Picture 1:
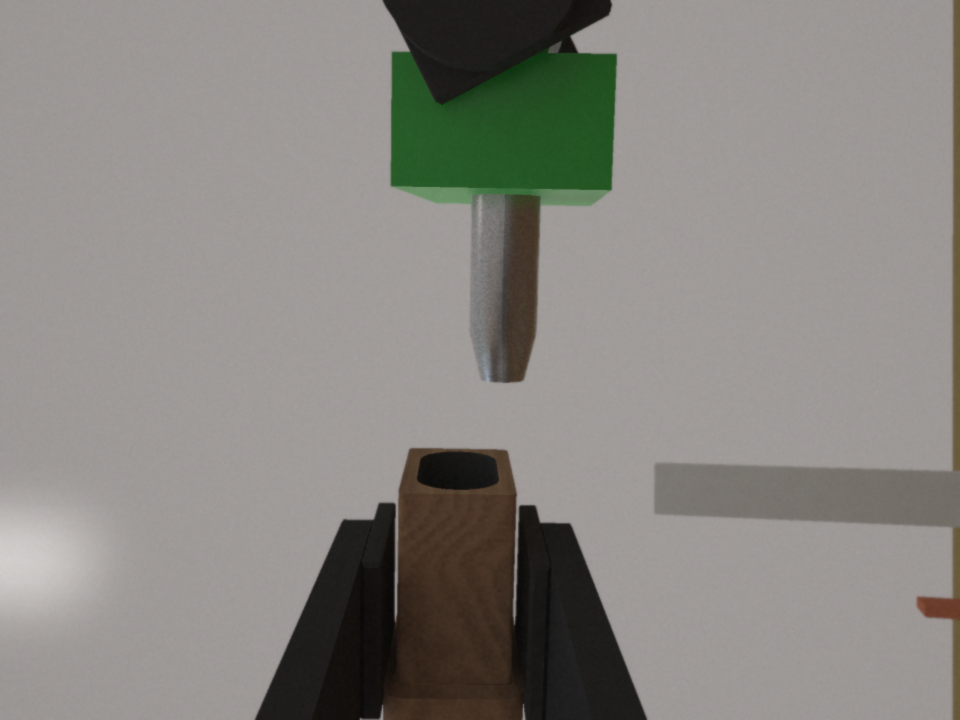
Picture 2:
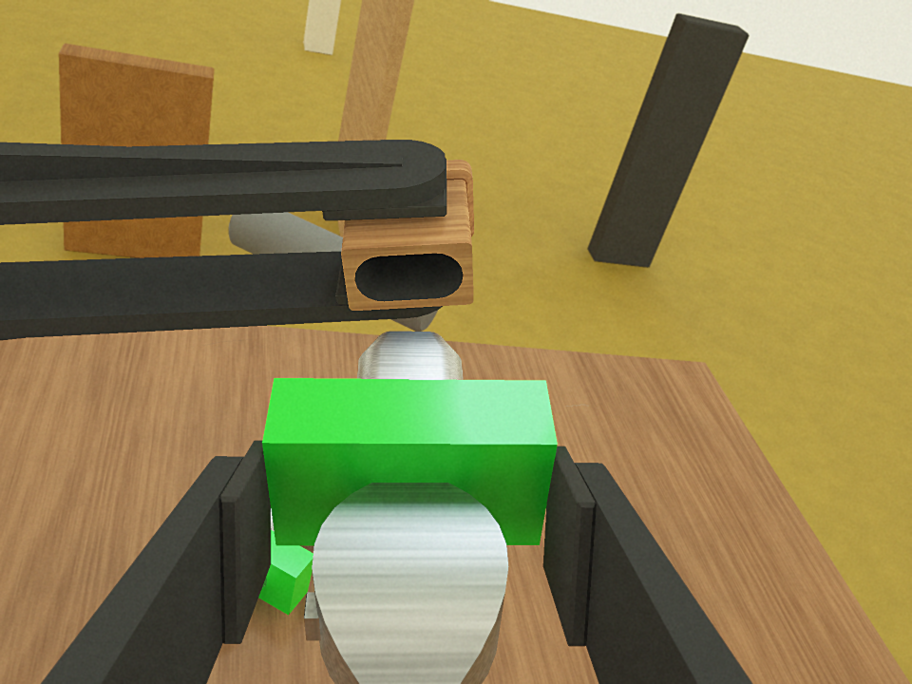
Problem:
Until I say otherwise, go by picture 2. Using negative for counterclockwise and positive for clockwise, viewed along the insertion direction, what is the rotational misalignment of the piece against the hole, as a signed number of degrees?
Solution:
+5°
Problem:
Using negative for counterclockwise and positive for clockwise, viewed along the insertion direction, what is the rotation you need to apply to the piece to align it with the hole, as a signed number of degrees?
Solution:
-5°
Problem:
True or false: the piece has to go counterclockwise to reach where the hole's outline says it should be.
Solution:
True.
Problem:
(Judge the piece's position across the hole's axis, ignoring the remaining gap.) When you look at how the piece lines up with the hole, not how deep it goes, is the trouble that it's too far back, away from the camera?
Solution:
Yes
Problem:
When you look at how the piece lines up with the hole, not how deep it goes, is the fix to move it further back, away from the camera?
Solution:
No
